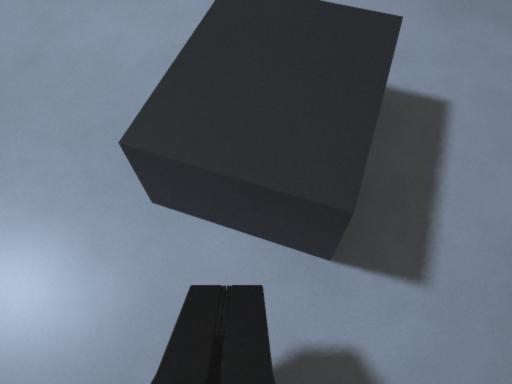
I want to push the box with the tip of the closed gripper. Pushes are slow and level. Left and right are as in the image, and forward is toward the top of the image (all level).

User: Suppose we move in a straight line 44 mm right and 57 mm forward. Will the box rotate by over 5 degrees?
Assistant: Yes

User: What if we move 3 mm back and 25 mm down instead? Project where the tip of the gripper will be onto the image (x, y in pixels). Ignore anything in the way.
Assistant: (233, 339)

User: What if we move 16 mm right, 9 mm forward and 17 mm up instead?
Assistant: (284, 269)

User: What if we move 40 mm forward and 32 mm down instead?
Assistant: (237, 235)

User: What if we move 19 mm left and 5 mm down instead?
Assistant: (167, 321)

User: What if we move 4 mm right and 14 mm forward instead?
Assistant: (243, 272)

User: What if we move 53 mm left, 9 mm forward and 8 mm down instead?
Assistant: (68, 295)

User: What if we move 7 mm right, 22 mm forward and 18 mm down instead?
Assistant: (254, 264)

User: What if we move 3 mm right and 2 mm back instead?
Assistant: (236, 325)
